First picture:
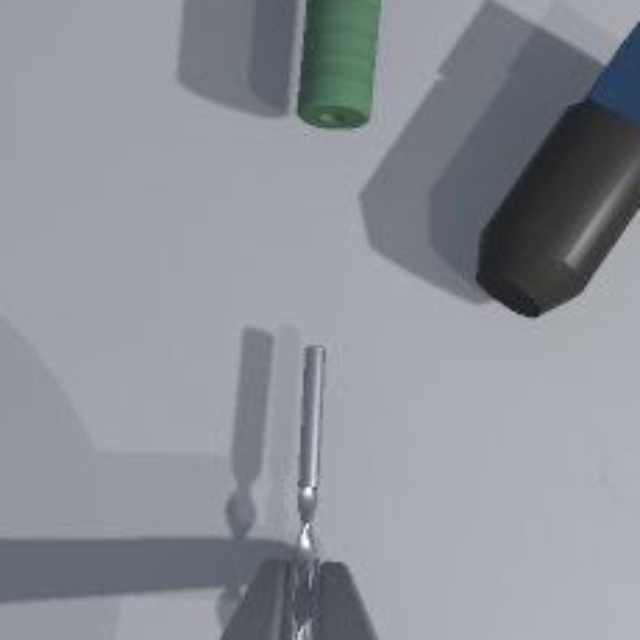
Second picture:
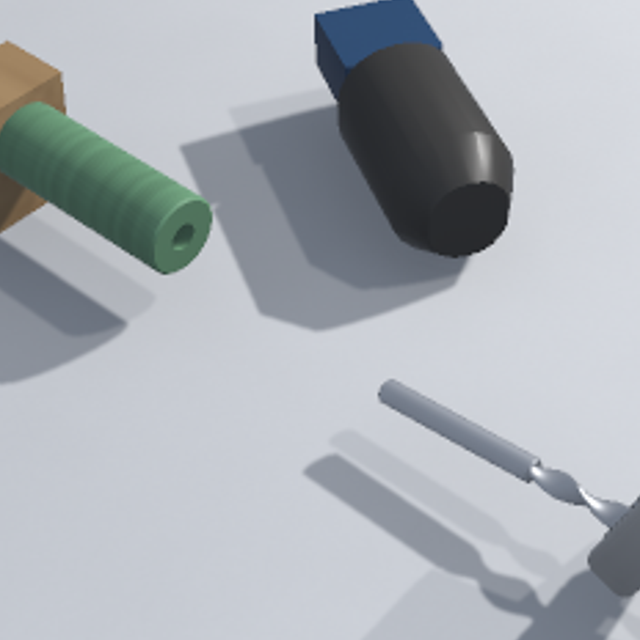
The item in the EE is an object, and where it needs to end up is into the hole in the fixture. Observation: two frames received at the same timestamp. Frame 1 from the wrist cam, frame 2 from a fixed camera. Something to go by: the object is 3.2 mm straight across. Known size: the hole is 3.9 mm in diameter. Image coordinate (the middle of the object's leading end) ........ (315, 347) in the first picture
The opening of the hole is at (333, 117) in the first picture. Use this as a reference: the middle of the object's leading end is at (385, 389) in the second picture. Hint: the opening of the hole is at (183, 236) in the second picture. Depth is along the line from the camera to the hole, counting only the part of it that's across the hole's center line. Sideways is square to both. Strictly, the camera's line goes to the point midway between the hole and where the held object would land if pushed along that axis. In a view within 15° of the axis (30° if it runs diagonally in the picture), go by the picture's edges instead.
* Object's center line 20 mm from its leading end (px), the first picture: (308, 475)
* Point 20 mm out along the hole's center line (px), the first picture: (321, 251)
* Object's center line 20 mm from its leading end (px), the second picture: (520, 463)
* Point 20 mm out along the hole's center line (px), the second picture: (297, 307)
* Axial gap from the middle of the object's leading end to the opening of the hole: 34 mm
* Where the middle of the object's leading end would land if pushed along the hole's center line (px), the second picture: (189, 266)
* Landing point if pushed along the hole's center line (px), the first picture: (335, 130)
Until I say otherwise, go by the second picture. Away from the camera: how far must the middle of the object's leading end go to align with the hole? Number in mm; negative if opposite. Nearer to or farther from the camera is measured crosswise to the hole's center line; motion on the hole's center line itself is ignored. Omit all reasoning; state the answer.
-5
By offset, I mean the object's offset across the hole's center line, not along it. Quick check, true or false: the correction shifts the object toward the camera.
True
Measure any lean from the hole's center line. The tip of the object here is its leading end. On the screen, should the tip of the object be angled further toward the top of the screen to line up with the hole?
Yes
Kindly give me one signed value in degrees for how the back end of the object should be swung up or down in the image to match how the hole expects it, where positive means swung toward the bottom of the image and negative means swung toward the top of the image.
+3°
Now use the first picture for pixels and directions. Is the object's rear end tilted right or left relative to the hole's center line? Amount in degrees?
2 degrees right
